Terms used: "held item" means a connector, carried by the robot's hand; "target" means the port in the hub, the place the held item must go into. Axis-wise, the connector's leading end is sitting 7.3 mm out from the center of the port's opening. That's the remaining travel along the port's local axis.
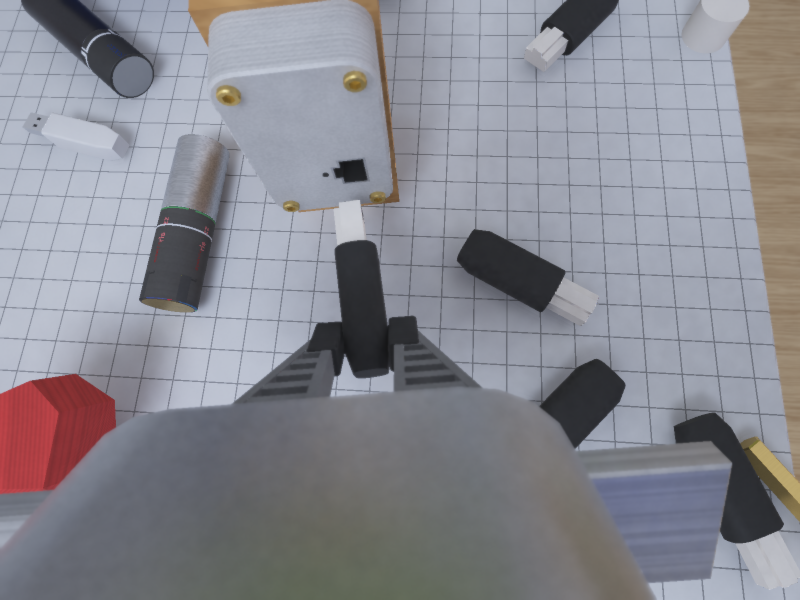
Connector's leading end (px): (351, 209)
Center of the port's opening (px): (353, 171)
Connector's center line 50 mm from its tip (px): (369, 361)
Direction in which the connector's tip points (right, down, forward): [-0.14, -0.94, 0.30]
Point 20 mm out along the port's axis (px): (357, 231)
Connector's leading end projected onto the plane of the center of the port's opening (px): (350, 189)
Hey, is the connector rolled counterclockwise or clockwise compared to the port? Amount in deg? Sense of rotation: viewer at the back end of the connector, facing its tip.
Clockwise, 1°
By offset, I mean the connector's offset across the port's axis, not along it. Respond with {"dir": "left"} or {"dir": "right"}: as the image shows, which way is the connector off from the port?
{"dir": "left"}
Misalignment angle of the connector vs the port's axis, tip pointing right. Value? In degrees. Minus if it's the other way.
-3
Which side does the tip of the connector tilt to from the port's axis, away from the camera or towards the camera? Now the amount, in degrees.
Away, 1°
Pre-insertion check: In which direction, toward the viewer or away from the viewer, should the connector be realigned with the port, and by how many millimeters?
Toward the viewer, 11 mm
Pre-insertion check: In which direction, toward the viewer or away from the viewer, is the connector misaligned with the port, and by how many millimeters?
Away from the viewer, 11 mm
